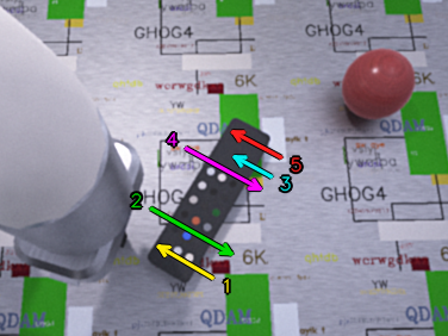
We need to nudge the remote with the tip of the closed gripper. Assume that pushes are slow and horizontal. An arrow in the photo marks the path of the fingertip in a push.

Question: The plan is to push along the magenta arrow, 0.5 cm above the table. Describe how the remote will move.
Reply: It slides, and turns clockwise by about 40° (seen from above).
